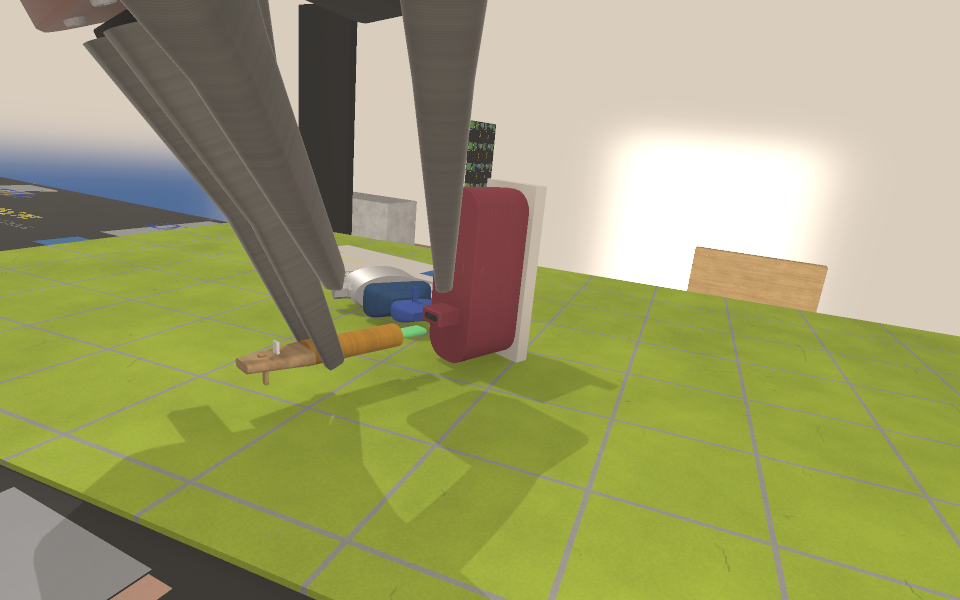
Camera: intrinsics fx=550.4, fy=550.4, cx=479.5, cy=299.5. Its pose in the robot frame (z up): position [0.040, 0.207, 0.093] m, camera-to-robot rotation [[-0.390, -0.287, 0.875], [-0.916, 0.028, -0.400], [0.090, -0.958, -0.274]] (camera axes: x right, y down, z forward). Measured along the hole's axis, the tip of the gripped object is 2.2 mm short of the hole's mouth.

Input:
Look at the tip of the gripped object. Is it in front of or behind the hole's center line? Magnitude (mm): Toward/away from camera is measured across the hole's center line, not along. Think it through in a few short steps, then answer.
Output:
Tip at [421, 329], hole at [430, 316]
Gap along the axis ≈ 2.2 mm
Pushed straight in, it lands at [425, 328]
Its miss has a component of 7.4 px away from the viewer
Scale that way ≈ 1.49 px/mm
Offset = 7.4 / 1.49 = 5.0 mm
Answer: behind, 5.0 mm
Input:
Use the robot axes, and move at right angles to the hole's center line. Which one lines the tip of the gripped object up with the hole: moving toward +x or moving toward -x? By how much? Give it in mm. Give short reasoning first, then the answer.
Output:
Move toward the bottom of the picture ≈ -4.3 mm, along [-0.38, -0.14, -0.92]
Move away from the viewer ≈ -4.9 mm, along [0.86, 0.32, -0.40]
x: -4.3 × -0.38 + -4.9 × 0.86 = -2.6 mm
Answer: -x, 2.6 mm
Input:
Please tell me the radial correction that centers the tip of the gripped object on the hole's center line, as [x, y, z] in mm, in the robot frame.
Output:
[-2.6, -1.0, 5.9]
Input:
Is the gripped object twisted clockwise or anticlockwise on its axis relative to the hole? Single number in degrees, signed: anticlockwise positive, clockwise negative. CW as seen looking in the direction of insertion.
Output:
3
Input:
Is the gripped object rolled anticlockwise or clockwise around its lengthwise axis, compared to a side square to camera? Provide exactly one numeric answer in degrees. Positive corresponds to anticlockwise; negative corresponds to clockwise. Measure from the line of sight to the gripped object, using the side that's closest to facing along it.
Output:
-22
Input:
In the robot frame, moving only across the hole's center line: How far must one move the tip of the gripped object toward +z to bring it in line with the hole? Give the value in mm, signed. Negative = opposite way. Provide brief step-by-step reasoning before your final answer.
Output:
Move toward the bottom of the picture ≈ -4.3 mm, along [-0.38, -0.14, -0.92]
Move away from the viewer ≈ -4.9 mm, along [0.86, 0.32, -0.40]
z: -4.3 × -0.92 + -4.9 × -0.4 = 5.9 mm
Answer: 5.9
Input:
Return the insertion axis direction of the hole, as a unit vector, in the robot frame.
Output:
[0.35, -0.94, 0.00]
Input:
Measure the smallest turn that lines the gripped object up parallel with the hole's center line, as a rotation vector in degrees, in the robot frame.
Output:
[0, 0, 0]
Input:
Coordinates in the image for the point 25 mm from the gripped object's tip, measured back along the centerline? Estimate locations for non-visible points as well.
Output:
[368, 340]
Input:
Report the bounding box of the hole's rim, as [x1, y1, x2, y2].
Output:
[424, 311, 436, 321]
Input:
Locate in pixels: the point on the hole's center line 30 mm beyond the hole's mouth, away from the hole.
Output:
[366, 328]
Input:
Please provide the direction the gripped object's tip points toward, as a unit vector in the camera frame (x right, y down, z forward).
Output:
[0.72, -0.13, 0.68]
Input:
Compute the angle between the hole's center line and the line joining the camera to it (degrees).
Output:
53°
